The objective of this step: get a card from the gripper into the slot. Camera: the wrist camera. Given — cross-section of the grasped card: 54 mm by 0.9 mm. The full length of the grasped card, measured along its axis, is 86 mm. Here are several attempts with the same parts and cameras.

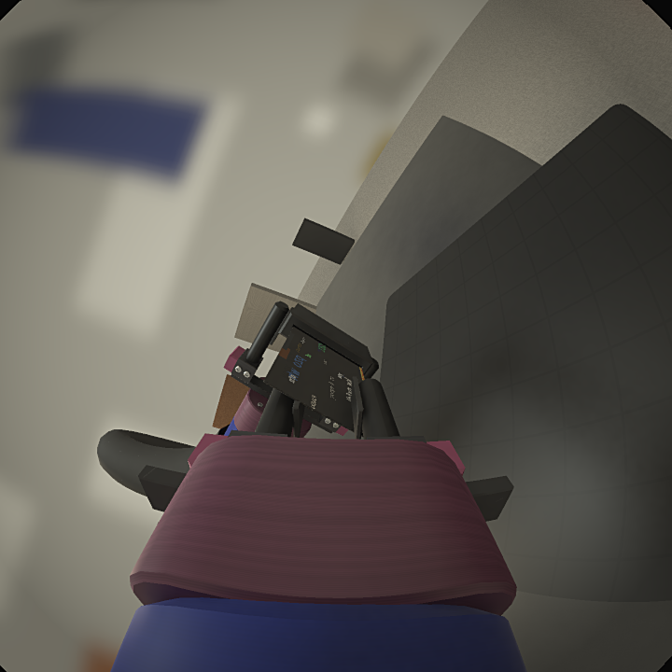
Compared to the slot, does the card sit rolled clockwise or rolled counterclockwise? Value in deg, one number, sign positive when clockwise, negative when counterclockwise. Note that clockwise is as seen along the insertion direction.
0
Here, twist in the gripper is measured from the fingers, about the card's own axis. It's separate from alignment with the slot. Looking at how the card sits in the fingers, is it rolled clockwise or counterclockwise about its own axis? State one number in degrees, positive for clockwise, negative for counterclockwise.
31
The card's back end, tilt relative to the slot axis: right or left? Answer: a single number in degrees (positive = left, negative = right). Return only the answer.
0
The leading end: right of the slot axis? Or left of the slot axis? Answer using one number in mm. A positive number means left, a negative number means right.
0.1
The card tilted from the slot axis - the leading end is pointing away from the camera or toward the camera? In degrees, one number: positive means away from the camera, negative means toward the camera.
0
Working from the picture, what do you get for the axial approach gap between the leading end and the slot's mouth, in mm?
2.1 mm

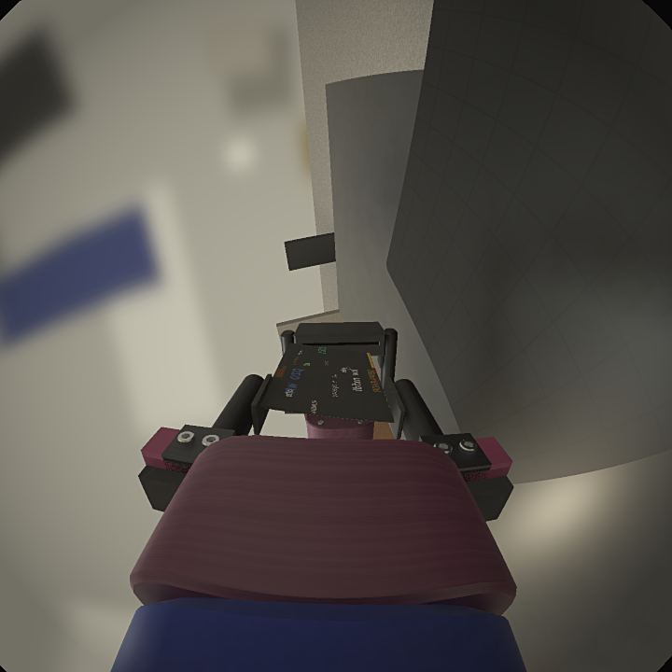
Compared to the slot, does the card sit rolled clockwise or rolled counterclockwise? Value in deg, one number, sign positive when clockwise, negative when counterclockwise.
9
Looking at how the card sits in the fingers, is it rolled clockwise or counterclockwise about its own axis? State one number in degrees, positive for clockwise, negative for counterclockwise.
6
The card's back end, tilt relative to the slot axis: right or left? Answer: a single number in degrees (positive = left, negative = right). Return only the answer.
0
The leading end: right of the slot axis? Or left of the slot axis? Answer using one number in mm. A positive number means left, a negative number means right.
7.9
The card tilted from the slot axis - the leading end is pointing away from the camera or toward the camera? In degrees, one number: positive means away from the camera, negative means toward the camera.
0
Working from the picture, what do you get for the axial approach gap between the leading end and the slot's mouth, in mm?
14.0 mm

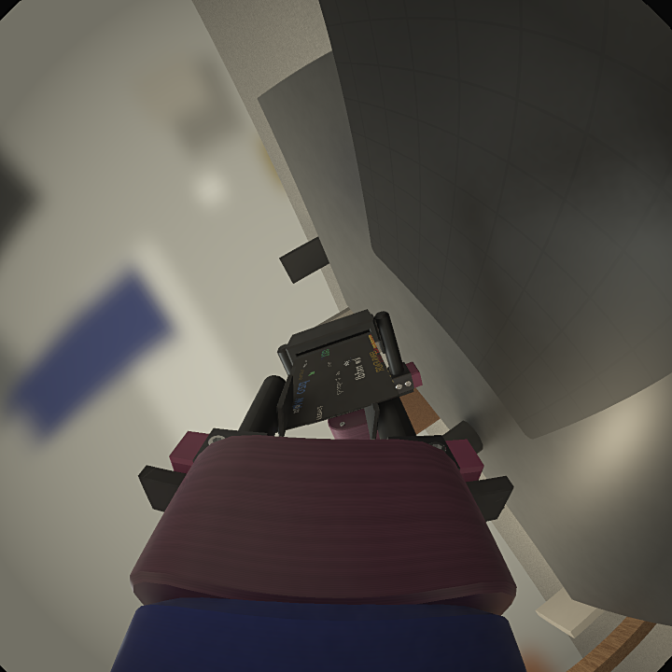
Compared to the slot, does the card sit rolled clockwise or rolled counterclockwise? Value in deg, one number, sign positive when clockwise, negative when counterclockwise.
0
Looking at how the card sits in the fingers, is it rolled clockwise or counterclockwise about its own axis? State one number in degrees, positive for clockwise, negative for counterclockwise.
-21
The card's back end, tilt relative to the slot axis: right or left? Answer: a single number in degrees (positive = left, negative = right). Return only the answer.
0
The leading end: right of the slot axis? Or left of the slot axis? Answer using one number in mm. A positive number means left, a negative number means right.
0.2
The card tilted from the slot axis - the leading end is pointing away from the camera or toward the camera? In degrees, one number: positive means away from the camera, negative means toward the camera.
0
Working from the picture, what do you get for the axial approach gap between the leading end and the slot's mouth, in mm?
11.1 mm

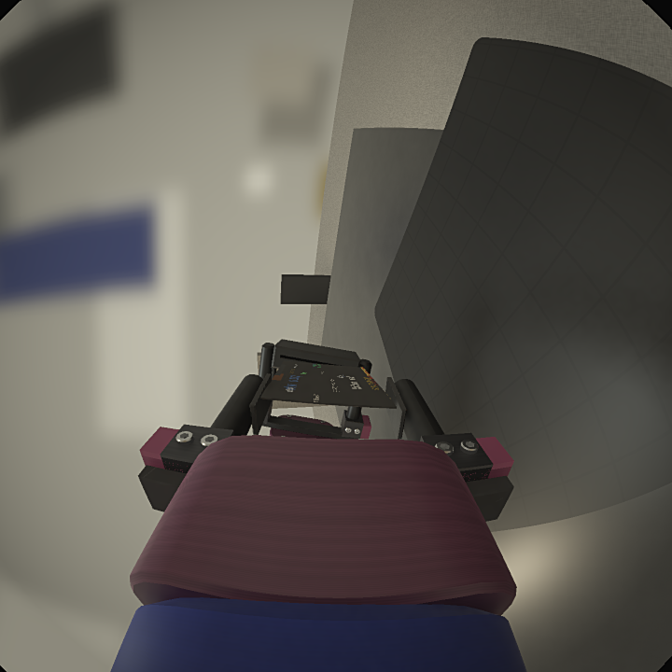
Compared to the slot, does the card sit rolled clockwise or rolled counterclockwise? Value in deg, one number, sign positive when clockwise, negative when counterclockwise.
-5
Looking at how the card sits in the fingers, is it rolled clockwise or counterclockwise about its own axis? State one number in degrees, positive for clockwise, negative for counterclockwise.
4
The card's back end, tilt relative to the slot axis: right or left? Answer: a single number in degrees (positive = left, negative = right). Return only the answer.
-2
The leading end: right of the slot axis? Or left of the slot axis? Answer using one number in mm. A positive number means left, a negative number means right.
-5.3
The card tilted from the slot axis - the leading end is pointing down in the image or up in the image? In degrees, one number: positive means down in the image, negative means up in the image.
2
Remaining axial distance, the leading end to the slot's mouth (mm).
Hard to tell when looking along the axis: roughly 15 to 38 mm. A side view would help.

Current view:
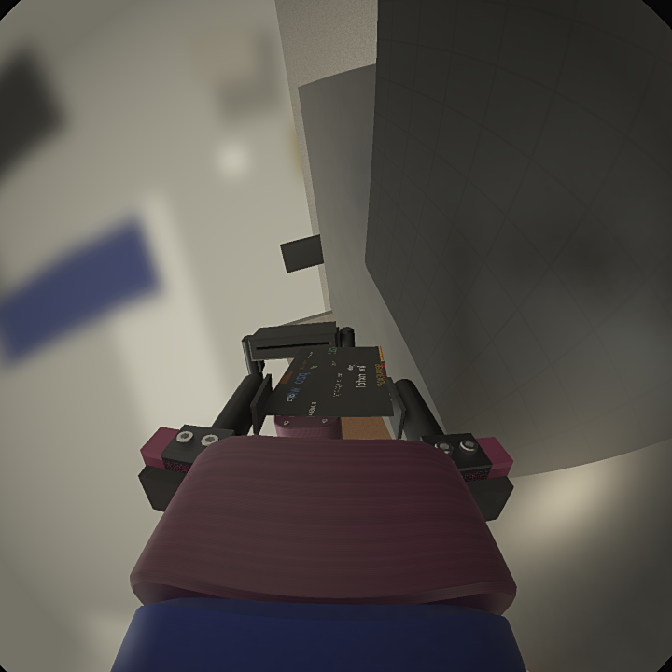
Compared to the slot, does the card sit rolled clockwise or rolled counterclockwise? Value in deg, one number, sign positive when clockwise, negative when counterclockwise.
2
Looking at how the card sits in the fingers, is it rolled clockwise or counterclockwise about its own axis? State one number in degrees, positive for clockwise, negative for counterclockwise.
-5
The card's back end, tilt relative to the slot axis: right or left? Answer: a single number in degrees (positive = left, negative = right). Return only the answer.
5
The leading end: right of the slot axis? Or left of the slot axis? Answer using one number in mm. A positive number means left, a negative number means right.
-33.0
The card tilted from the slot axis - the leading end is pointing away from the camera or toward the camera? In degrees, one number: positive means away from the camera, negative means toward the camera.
-2
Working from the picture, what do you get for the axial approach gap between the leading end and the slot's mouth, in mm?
18.1 mm

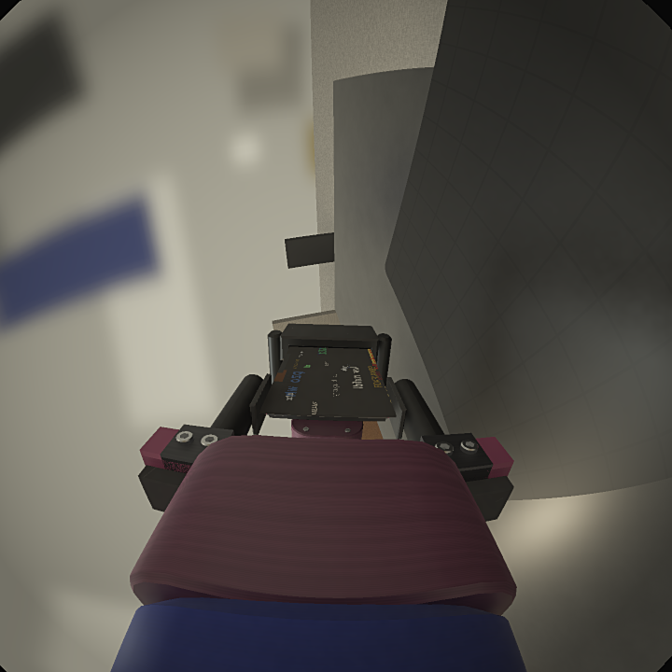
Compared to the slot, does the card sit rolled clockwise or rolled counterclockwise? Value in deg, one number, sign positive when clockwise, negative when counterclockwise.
0
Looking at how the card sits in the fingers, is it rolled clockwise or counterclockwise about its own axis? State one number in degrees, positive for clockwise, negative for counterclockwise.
0
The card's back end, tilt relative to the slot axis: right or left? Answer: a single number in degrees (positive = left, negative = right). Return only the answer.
0
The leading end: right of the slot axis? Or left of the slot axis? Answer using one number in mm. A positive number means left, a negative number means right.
0.0
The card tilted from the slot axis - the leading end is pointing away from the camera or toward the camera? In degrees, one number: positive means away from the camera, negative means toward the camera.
0
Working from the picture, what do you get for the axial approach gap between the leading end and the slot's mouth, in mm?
0.2 mm

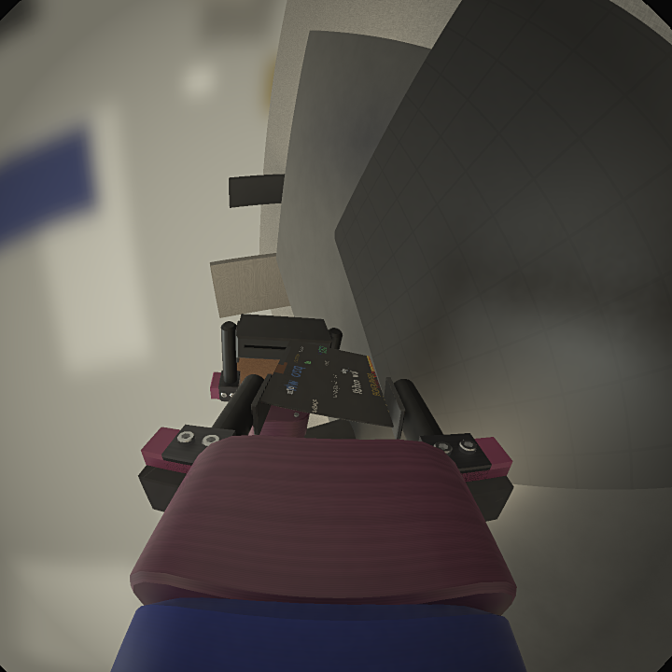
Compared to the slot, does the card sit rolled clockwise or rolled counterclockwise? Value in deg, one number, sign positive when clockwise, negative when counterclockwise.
4
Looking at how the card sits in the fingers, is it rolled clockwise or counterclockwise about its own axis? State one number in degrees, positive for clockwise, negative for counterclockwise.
11
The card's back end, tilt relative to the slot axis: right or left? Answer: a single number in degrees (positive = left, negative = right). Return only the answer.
9
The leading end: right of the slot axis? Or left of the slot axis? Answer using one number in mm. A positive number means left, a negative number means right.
-29.7
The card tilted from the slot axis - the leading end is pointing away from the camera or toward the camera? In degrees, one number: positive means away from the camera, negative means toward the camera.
14
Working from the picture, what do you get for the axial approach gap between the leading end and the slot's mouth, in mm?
8.8 mm
